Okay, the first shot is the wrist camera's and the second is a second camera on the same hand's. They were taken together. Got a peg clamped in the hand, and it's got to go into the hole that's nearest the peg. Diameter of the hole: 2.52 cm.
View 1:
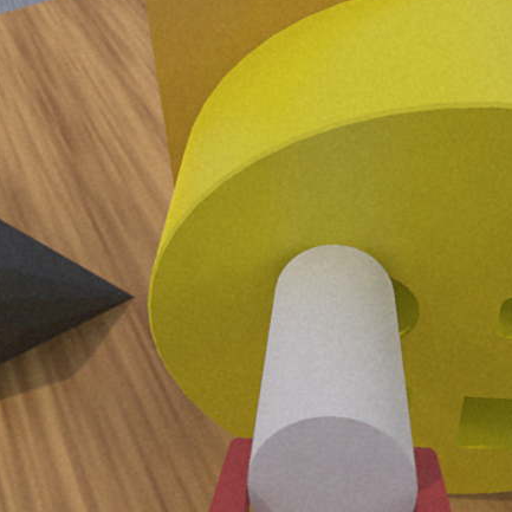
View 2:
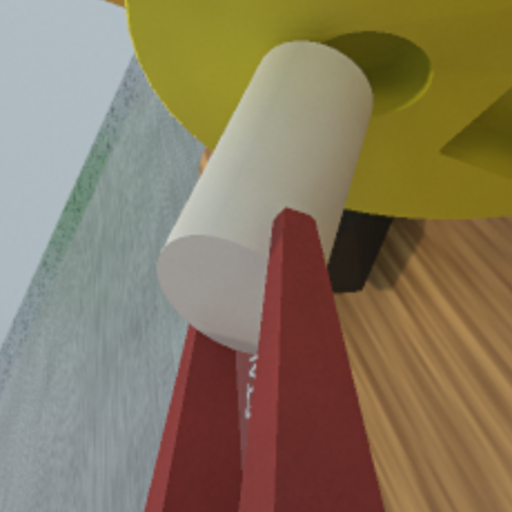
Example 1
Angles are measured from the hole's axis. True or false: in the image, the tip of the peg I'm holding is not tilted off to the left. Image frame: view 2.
True
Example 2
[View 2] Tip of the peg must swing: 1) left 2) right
1
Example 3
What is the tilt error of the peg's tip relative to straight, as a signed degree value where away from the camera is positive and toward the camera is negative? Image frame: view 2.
+12°
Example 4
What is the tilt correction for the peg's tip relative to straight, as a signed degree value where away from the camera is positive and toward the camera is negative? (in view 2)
-12°
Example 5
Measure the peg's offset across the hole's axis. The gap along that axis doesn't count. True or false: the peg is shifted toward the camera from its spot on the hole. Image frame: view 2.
True
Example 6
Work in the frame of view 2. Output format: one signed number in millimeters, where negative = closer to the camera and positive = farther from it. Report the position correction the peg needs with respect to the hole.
2
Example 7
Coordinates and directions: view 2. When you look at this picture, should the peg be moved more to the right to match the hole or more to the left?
right
